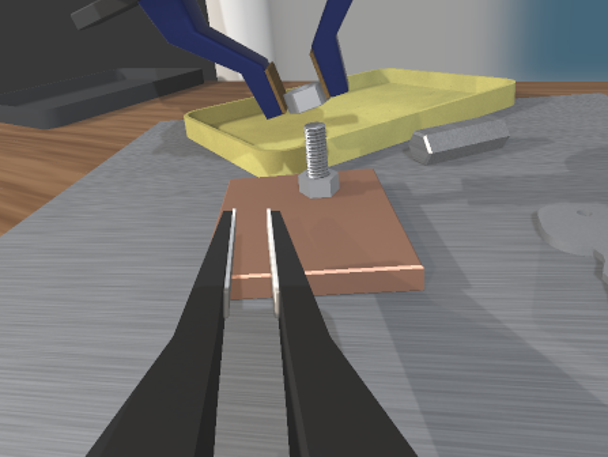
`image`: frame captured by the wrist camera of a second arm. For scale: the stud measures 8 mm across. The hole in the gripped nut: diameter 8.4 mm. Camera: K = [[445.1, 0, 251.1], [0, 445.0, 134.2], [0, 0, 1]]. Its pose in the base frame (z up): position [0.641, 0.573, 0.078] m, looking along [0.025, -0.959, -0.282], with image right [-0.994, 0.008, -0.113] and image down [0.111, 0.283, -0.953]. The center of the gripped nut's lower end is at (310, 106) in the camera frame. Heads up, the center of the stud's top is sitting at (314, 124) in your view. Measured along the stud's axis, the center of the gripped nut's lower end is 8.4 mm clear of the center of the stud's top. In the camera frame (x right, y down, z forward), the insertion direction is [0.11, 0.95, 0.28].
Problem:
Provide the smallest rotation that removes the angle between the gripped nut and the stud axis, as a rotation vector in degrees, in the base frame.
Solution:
[-5, -15, 0]
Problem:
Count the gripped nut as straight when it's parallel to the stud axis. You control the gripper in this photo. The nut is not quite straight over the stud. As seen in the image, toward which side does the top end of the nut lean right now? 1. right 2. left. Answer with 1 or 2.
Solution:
2
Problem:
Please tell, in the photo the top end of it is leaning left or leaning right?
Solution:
left
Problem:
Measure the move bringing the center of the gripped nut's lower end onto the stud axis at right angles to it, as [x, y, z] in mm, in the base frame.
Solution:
[-1.7, -6.1, 0.0]
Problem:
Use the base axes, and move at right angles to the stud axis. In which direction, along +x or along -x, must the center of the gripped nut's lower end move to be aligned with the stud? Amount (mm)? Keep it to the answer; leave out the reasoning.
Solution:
-x, 1.7 mm
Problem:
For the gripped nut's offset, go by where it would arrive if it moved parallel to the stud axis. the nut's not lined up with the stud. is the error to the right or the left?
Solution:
to the left
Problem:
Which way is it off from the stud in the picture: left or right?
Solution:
Left
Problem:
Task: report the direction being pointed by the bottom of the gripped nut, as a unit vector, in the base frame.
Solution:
[-0.26, 0.09, -0.96]
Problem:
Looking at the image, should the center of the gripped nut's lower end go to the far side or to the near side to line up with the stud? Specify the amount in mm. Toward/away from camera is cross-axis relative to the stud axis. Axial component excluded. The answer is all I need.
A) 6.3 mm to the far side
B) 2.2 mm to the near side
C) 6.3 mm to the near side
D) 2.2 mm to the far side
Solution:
A
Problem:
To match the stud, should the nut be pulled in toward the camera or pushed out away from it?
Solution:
Pushed out
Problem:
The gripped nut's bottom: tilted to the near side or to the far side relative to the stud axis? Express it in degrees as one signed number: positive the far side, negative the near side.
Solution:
-3.7
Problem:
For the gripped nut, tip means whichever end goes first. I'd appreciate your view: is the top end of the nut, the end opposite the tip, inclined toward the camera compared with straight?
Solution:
No
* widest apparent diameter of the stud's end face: 22 px
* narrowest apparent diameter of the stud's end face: 6 px
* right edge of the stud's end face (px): (325, 123)
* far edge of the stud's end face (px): (314, 121)
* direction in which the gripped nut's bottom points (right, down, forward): [0.37, 0.91, 0.17]
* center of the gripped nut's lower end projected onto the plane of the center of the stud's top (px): (312, 130)
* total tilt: 16.2°
